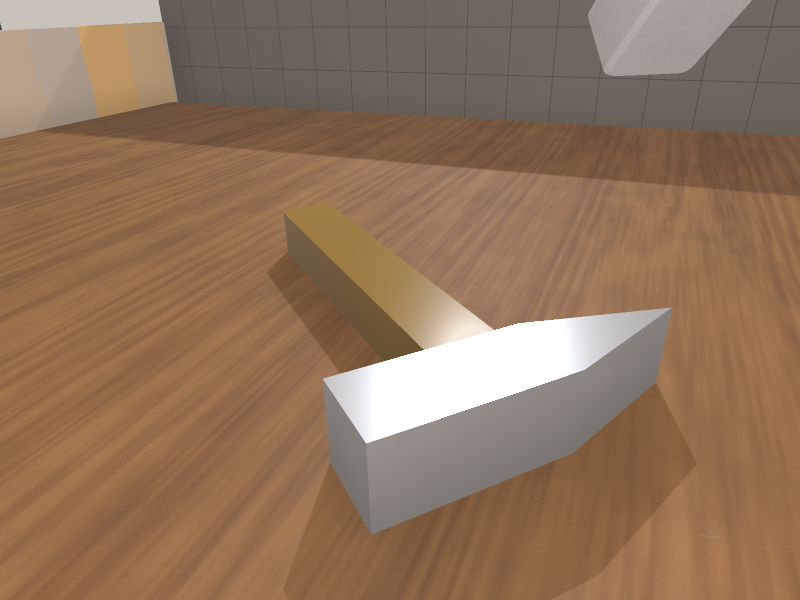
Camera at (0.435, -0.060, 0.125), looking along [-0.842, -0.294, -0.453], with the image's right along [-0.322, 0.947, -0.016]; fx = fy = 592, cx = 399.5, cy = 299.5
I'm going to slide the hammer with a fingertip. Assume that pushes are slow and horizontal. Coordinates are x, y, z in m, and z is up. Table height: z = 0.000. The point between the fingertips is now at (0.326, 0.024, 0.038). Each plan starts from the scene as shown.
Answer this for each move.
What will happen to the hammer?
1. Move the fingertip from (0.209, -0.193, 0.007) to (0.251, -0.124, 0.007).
It slides, and turns clockwise by about 10° (seen from above).
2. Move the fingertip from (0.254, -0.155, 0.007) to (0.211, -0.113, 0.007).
It slides, and turns clockwise by about 35° (seen from above).
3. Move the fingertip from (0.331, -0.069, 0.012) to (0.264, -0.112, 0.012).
It slides, and turns clockwise by about 45° (seen from above).
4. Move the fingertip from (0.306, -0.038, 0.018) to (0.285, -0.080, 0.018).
It slides along with almost no turn.
